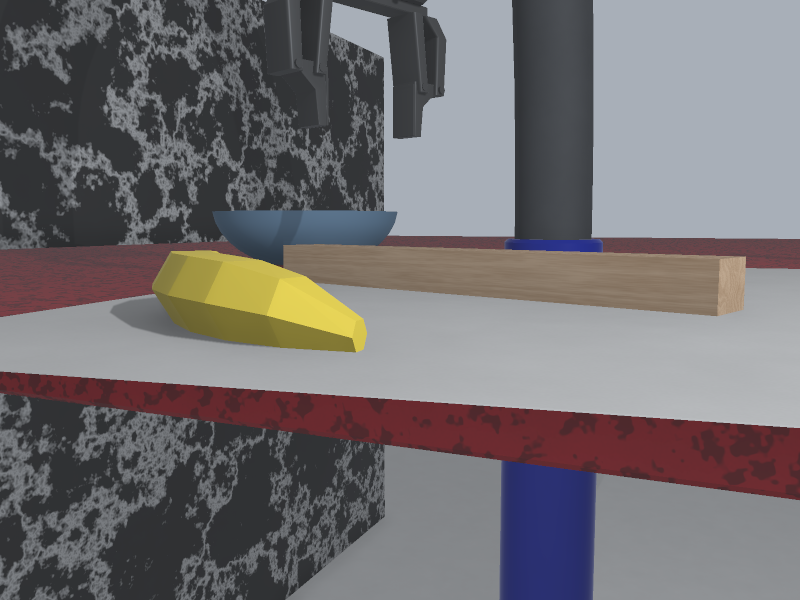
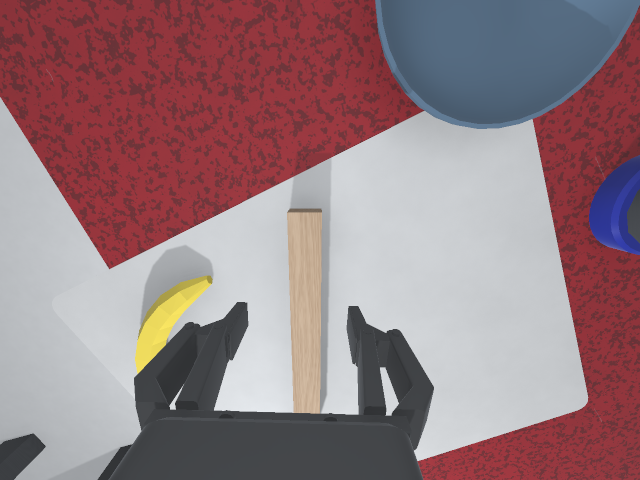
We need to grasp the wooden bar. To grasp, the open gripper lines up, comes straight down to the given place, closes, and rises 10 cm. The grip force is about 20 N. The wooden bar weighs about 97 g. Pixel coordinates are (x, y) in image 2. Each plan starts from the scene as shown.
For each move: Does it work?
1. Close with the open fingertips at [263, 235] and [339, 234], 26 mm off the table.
No
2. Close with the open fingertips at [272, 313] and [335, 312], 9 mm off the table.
Yes
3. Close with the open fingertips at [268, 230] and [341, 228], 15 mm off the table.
Yes
